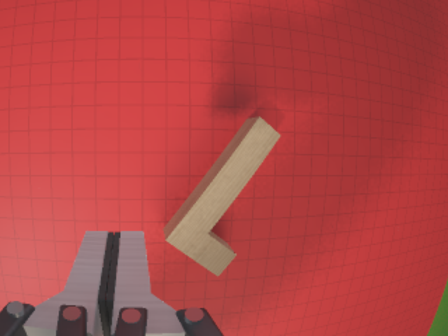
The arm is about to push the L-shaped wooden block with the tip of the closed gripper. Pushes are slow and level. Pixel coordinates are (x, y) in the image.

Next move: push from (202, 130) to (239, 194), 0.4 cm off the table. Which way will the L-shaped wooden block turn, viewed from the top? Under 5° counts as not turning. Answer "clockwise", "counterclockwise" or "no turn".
clockwise
